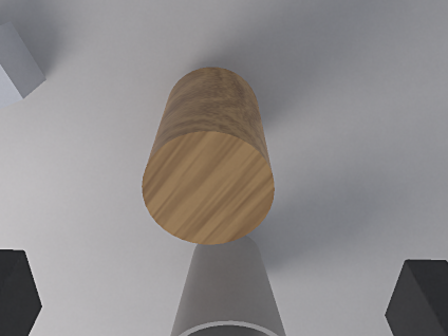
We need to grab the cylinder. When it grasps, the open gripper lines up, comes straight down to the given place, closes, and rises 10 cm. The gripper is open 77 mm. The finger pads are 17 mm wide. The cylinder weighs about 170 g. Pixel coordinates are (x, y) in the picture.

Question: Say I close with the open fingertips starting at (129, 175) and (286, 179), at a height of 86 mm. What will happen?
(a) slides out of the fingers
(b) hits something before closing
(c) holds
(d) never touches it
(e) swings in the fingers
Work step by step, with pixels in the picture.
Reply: Way in: clear.
The fingers overlap it by 13 mm from their tips.
Width at the pads: 60 mm
Once gripped, the pads press on it head-on.
Weight: about 170 g
Center of mass: (210, 146), 1 mm horizontally from the middle of where it's gripped
The pads can hold that.
Answer: c
